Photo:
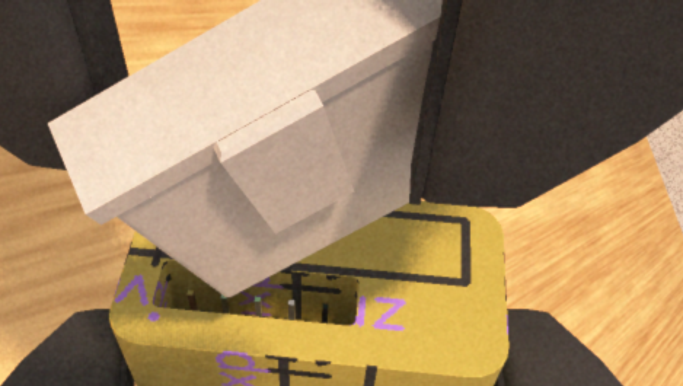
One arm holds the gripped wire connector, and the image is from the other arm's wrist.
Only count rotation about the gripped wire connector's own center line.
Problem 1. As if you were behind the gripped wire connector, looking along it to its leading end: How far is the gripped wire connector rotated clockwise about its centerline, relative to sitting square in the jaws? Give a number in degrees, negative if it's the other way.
-32
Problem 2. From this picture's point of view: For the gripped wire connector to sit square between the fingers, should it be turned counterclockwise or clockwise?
Clockwise
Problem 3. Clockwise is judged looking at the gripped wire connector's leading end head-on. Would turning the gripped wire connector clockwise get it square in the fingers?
No
